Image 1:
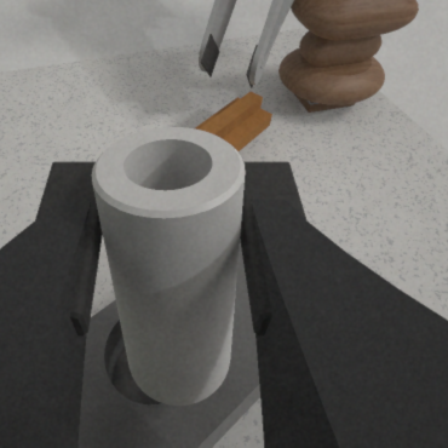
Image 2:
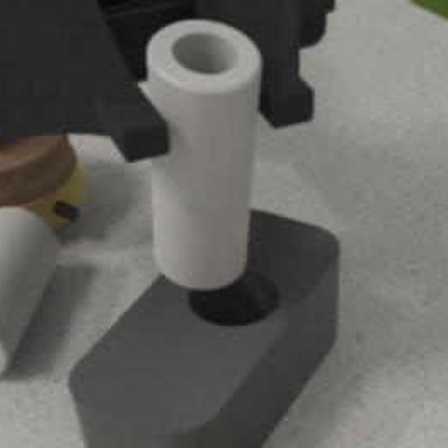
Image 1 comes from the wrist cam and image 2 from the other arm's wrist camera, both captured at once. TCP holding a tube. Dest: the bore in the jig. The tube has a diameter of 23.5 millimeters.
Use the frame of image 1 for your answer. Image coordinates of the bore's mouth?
[151, 350]
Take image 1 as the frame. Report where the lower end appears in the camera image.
[179, 350]
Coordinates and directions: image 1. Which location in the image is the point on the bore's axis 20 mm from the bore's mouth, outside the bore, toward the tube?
[148, 318]
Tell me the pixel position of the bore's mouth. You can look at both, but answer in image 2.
[234, 297]
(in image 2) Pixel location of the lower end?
[200, 255]
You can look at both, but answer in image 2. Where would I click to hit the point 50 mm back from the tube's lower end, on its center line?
[204, 66]
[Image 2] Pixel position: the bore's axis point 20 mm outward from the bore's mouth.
[229, 229]
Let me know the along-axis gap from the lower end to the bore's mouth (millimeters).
11.9 mm
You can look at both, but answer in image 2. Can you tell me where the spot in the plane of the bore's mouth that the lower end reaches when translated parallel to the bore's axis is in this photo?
[204, 295]
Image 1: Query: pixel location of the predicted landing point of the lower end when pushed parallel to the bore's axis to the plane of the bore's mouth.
[178, 368]
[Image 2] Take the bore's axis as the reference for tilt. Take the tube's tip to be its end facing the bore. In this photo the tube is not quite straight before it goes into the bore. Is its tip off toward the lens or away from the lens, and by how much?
Away from the lens, 9°
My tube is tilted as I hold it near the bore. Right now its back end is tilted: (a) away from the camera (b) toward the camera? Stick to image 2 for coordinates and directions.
b
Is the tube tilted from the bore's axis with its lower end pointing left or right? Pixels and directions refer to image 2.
left
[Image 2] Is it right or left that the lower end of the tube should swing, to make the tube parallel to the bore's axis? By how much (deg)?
right, 6 degrees
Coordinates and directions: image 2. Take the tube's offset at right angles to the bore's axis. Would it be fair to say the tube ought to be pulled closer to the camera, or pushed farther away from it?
pulled
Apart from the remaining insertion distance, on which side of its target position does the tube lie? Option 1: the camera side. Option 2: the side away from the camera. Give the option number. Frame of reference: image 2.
2
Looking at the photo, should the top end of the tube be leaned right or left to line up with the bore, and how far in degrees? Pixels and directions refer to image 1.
Right, 2°
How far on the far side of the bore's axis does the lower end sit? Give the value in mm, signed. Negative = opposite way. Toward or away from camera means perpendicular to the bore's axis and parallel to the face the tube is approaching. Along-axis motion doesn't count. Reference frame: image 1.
-4.5
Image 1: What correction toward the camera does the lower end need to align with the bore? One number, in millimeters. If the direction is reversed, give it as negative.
-4.5
